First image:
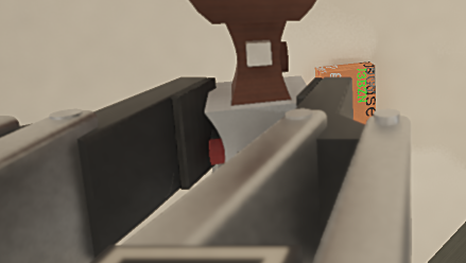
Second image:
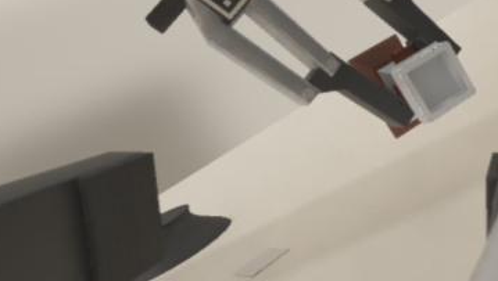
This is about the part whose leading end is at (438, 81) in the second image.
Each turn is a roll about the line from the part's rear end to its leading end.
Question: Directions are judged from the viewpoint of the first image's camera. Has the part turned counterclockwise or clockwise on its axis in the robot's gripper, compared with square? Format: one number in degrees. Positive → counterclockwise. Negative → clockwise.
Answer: 22
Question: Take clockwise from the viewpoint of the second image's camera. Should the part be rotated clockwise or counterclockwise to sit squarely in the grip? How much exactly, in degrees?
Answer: Counterclockwise, 22°
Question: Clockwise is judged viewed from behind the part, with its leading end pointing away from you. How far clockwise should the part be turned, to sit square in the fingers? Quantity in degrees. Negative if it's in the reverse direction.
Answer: 22
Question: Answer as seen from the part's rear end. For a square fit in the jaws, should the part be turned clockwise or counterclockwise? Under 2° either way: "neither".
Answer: Clockwise
